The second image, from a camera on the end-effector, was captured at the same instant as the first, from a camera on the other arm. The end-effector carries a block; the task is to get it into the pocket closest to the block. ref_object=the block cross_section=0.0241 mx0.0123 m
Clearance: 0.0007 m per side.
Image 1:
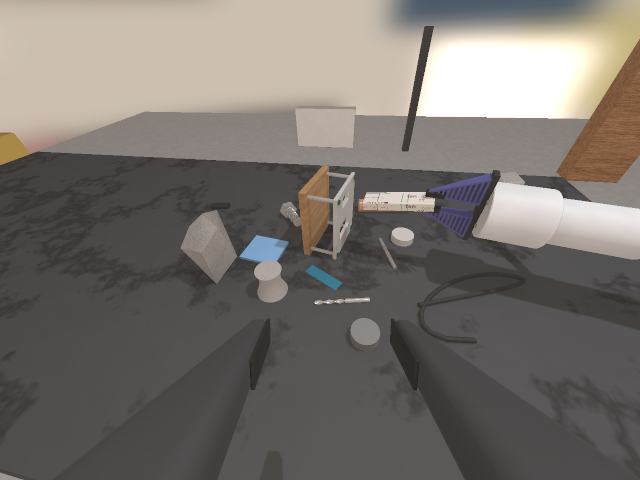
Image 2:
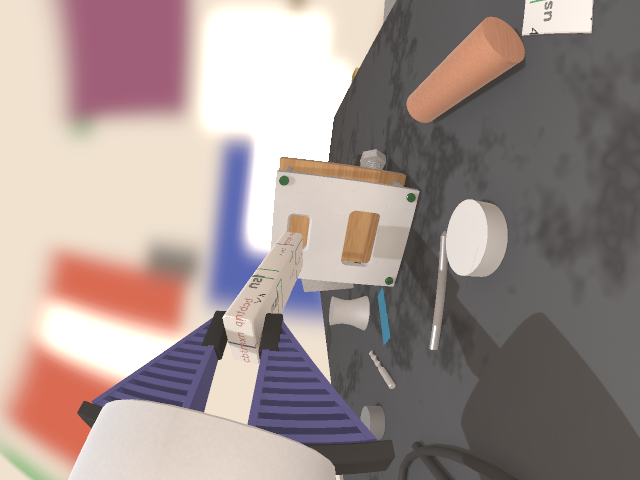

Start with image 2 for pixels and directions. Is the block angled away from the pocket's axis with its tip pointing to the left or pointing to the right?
Right
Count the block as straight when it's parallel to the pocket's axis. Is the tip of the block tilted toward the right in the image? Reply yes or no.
yes
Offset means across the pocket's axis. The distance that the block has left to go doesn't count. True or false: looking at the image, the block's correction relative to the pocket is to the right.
True
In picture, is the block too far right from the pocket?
No
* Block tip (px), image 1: (365, 201)
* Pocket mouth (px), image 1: (345, 198)
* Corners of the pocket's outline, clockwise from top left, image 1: (348, 189), (348, 198), (342, 208), (343, 199)
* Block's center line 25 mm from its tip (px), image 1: (384, 201)
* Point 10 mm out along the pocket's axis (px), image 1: (353, 200)
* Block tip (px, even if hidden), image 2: (293, 250)
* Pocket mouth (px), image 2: (298, 233)
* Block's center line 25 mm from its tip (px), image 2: (281, 269)
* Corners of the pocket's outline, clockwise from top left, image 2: (290, 215), (310, 217), (306, 250), (287, 248)
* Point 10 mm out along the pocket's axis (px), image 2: (297, 239)
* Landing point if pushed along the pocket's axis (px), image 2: (295, 233)
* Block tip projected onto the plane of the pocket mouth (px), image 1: (345, 197)
